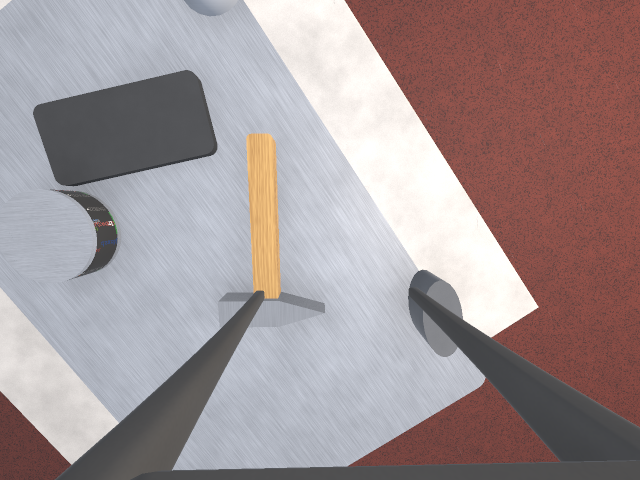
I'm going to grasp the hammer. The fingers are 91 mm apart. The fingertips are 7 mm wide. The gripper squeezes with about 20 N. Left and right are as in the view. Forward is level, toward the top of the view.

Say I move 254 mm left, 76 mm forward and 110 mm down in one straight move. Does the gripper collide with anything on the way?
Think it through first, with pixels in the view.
Path of the gripper's tip: (336, 293) to (76, 184)
Height above the table: 110 mm to 0 mm
After 195 mm, a finger hits the can at (81, 210).
Answer: Yes.
